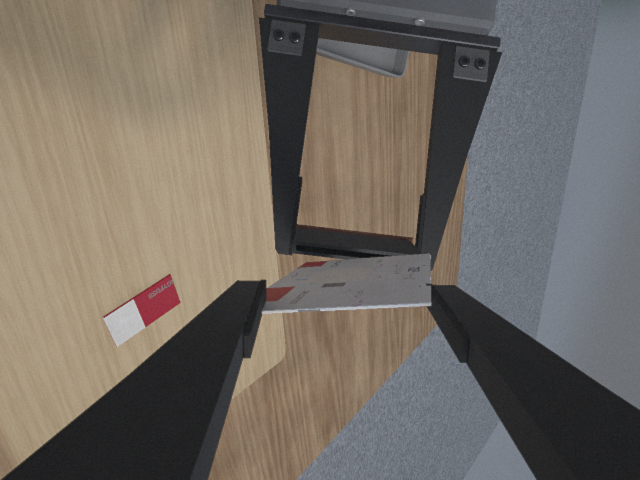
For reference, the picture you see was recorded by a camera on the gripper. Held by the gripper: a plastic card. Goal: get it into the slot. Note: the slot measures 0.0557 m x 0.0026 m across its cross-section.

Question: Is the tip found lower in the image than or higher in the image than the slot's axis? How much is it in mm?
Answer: lower, 0.5 mm
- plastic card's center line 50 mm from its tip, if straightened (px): (380, 293)
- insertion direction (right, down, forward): [0.00, -0.19, 0.98]
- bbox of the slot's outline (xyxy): [295, 244, 421, 264]
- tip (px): (366, 258)
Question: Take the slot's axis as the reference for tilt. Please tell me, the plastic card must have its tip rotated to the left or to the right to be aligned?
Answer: To the left.
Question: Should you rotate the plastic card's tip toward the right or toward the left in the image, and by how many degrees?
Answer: Toward the left, 13°
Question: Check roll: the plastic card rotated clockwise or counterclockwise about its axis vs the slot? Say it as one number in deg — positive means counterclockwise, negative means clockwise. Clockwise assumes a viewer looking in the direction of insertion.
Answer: 13
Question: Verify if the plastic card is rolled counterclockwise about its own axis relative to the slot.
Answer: yes
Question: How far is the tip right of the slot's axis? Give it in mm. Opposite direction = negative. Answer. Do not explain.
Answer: 2.9
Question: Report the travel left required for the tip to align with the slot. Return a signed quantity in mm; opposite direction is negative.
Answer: 2.9
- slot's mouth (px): (358, 254)
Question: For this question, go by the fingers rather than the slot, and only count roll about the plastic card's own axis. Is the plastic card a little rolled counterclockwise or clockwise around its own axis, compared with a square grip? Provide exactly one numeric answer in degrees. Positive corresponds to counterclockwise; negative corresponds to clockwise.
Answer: 7
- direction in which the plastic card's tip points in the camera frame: [0.21, -0.12, 0.97]
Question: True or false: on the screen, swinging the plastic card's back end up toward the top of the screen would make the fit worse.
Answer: True
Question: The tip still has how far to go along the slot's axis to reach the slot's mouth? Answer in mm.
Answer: Unclear when looking along the axis: about 0 to 10 mm. A side view would settle it.
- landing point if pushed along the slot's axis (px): (365, 255)
